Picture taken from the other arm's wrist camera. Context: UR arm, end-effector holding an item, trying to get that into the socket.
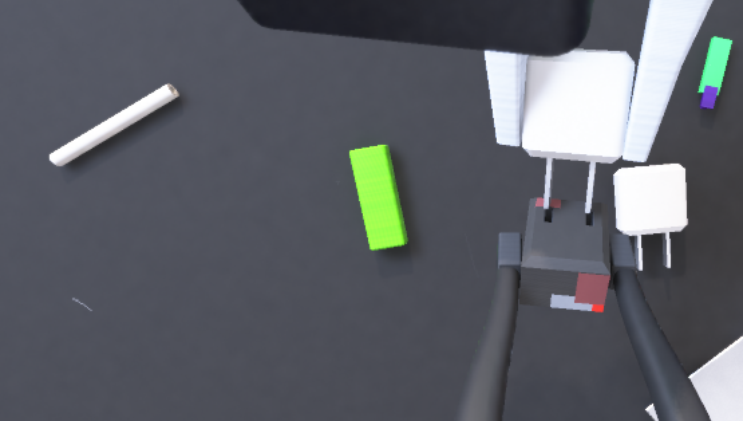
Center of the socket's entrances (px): (569, 215)
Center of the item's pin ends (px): (567, 208)
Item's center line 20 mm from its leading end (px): (573, 144)
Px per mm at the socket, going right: 3.2
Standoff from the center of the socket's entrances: 1 mm
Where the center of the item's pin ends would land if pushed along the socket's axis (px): (567, 211)
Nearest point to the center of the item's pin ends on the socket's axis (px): (569, 212)

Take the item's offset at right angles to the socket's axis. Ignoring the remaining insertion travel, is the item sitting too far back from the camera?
Yes.

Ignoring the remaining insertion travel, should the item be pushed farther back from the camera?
No.

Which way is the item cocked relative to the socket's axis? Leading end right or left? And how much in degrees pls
1.4 degrees right

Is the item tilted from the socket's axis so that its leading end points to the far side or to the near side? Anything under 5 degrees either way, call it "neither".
Near side

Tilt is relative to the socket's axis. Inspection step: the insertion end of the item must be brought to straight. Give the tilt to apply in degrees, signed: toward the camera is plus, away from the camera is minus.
-18.6°

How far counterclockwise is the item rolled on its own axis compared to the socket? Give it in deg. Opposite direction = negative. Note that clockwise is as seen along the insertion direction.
-5.5
